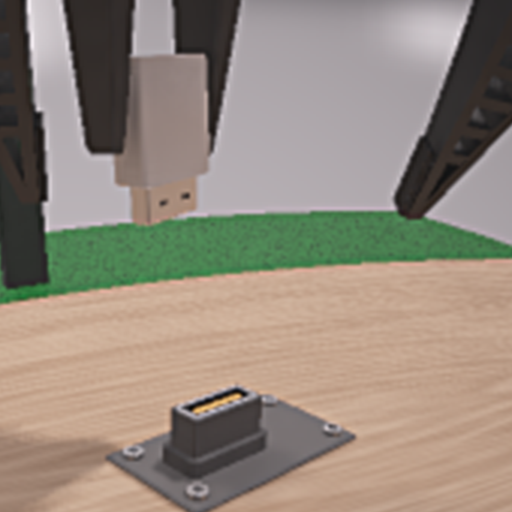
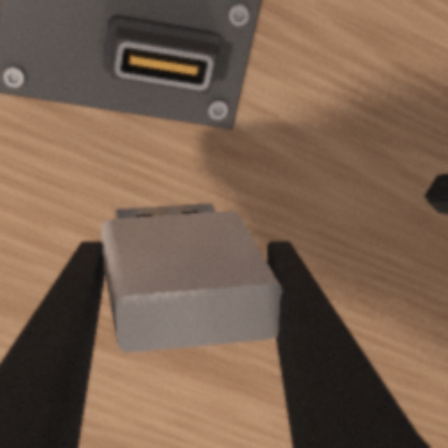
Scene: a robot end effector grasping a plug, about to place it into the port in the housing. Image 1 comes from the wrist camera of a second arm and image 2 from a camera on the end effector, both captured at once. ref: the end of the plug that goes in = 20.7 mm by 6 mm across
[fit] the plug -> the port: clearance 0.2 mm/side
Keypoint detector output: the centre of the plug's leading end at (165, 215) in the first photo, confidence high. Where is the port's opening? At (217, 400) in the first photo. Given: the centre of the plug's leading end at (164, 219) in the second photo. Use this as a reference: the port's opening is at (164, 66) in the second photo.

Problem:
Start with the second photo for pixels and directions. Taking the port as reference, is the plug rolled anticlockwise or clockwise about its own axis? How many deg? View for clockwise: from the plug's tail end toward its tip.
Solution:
11° anticlockwise

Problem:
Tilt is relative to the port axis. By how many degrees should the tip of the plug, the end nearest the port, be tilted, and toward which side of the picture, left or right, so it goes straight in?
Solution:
5° to the right

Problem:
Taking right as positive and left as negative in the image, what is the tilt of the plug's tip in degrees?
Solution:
-5°

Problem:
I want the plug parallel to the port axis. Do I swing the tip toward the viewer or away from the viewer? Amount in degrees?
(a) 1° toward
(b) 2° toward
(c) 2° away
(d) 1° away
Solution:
b

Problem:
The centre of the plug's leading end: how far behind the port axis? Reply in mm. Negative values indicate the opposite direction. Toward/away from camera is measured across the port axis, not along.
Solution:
18.3

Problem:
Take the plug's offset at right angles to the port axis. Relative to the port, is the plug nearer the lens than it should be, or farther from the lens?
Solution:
Farther
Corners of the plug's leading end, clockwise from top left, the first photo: (130, 222), (180, 206), (198, 209), (149, 226)
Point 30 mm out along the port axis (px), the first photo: (220, 289)
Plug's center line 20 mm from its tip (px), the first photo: (162, 139)
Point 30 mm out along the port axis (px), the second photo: (173, 105)
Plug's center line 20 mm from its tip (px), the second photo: (179, 261)
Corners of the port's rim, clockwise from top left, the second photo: (123, 46), (208, 60), (203, 86), (119, 72)
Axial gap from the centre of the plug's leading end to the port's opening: 45.9 mm
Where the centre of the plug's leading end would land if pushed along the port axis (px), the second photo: (152, 140)
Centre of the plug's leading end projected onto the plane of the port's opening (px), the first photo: (167, 379)

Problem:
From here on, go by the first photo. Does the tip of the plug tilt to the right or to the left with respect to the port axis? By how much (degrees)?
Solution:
1° right
